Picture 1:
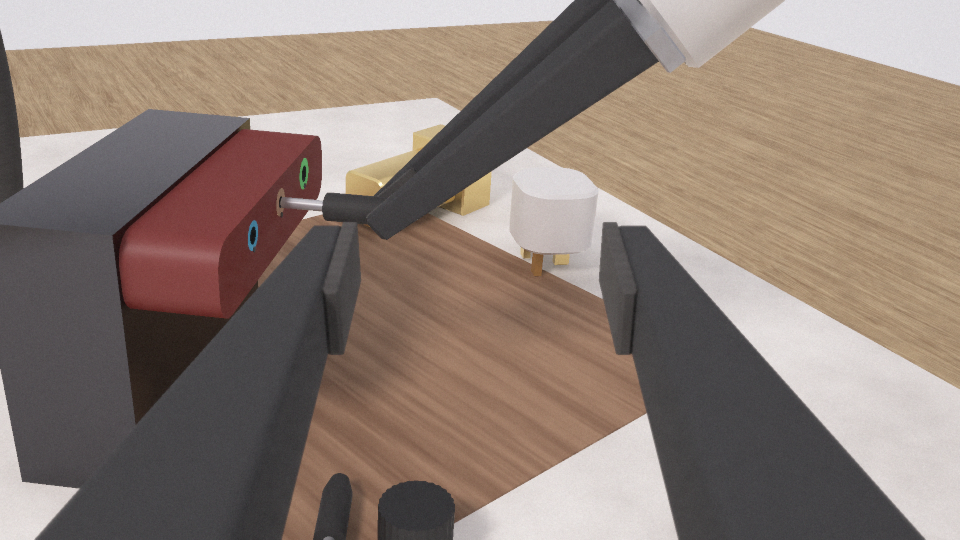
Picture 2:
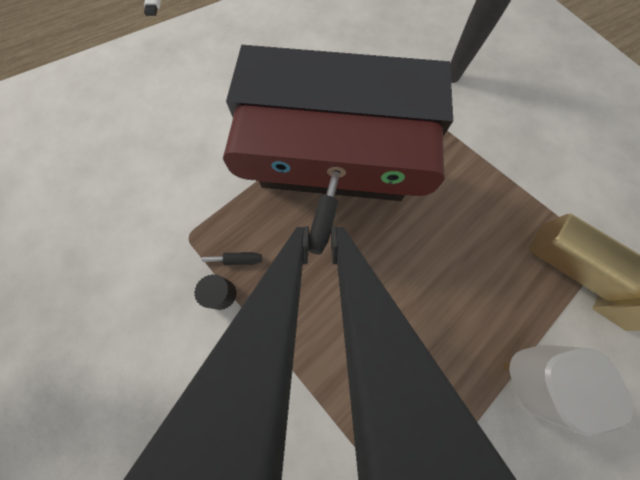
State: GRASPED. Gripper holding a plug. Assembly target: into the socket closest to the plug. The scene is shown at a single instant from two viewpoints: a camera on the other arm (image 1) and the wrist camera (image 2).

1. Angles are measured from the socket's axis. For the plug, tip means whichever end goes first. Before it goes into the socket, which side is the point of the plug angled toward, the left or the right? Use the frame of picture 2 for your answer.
It's angled toward the right.

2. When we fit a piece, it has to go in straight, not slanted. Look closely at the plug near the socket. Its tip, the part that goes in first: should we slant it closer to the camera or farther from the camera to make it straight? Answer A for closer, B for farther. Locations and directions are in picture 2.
A

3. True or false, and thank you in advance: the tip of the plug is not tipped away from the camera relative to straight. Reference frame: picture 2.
False
